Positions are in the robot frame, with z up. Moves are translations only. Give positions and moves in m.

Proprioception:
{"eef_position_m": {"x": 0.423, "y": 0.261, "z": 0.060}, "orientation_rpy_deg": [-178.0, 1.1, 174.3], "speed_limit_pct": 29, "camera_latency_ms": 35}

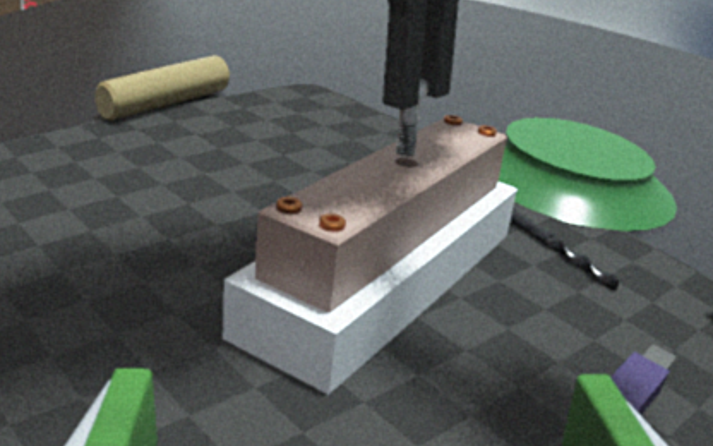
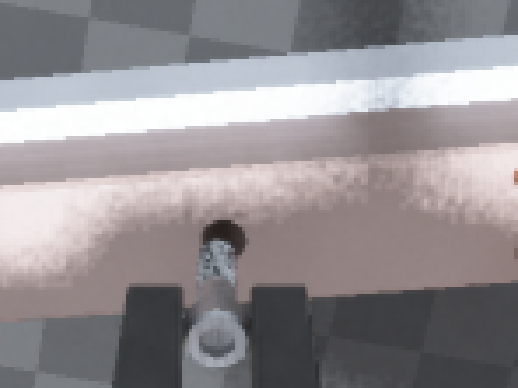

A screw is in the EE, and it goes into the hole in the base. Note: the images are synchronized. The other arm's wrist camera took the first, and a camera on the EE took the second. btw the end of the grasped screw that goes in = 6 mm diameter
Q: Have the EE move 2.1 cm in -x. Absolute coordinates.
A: {"x": 0.402, "y": 0.261, "z": 0.060}
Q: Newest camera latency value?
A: 35 ms
